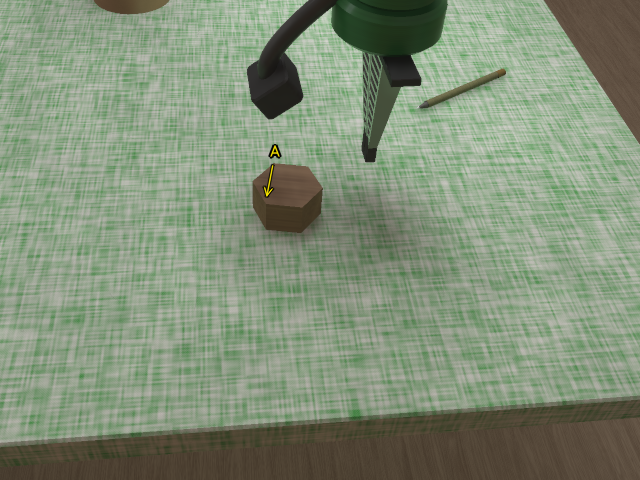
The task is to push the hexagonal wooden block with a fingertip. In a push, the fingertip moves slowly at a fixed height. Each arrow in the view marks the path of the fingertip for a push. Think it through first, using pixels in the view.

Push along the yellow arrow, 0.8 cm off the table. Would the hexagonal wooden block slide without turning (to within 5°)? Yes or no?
Center of mass: (287, 197)
Path: (272, 165) to (266, 195)
Looking along the push, its line passes 1.8 cm right of the center of mass.
Pushing on the right turns it counterclockwise.
Answer: No
